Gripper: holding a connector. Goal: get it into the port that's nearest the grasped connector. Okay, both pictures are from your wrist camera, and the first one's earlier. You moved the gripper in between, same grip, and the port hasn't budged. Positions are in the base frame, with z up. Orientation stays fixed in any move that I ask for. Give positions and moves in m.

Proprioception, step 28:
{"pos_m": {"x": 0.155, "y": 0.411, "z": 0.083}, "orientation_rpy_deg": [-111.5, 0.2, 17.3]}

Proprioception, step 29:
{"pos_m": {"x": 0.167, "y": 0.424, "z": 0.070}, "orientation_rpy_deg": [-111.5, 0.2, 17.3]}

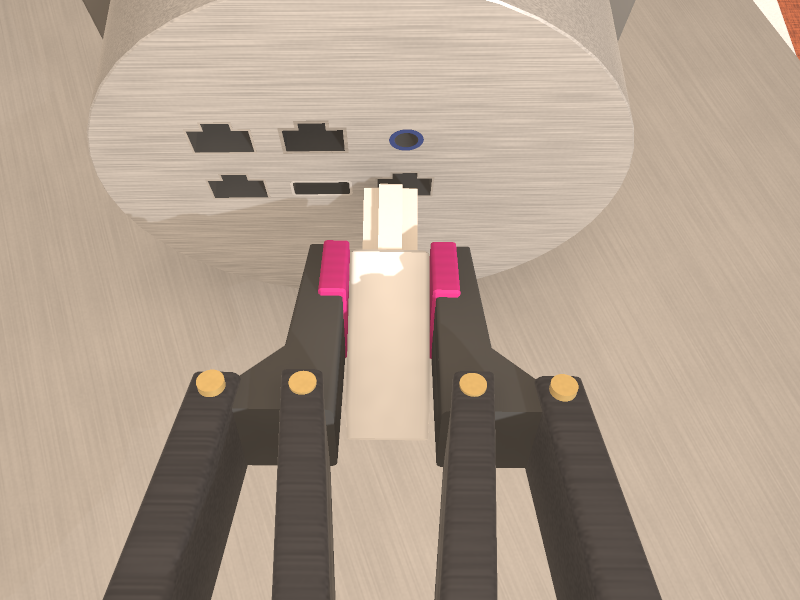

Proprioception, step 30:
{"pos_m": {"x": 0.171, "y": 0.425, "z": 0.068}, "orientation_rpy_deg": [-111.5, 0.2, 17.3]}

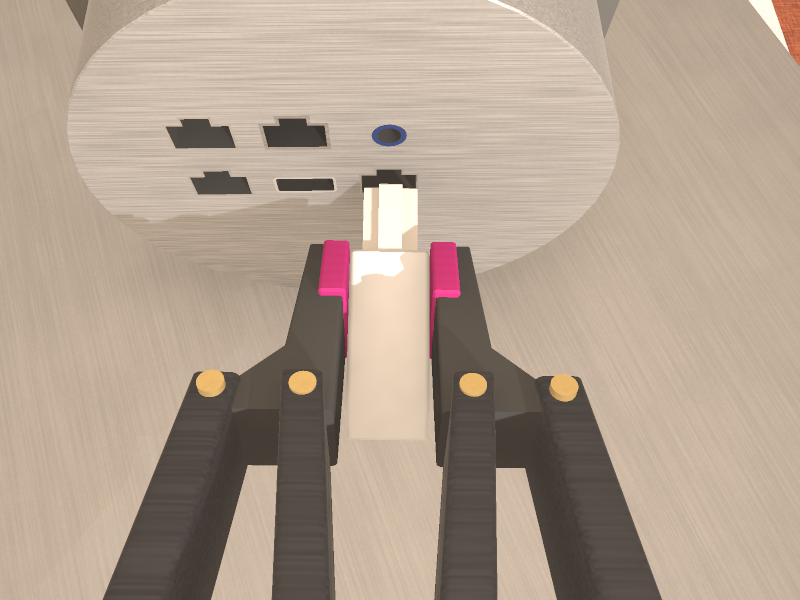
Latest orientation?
[-111.5, 0.2, 17.3]

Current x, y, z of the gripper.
{"x": 0.171, "y": 0.425, "z": 0.068}
